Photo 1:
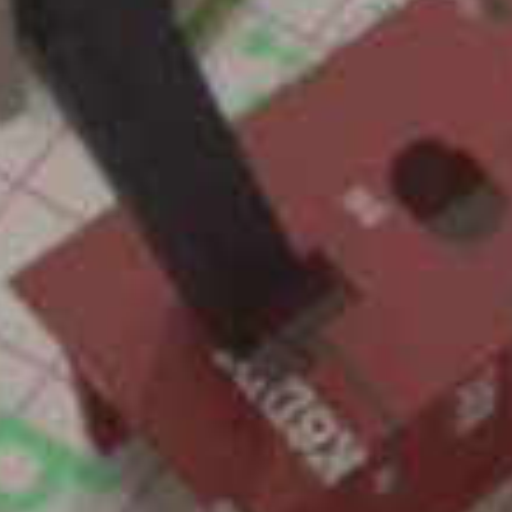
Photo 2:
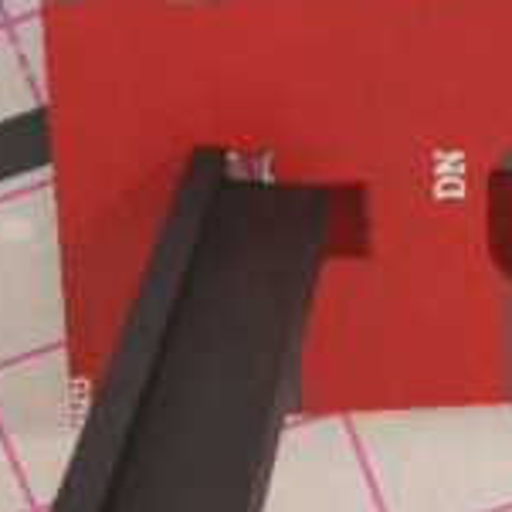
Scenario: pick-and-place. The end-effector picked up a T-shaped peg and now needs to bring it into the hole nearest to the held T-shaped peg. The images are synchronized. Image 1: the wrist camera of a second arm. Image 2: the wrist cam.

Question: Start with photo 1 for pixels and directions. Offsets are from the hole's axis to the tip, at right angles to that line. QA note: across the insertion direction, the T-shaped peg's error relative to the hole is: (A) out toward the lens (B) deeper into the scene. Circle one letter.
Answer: B
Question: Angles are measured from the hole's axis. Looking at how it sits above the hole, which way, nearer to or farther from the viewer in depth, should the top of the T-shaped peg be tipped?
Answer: Away from the viewer
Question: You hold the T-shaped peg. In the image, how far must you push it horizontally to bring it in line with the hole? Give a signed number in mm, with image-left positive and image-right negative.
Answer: -3.8 mm
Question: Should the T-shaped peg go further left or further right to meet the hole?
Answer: right
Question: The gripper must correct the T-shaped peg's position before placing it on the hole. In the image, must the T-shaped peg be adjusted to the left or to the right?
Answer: To the right
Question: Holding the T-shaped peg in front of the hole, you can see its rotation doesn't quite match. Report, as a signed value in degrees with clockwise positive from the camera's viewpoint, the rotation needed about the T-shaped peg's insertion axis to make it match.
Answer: -2.8 degrees
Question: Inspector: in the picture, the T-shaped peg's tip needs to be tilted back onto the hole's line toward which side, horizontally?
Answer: Left
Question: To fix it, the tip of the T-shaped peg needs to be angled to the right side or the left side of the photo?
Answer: It needs to be angled to the left side.
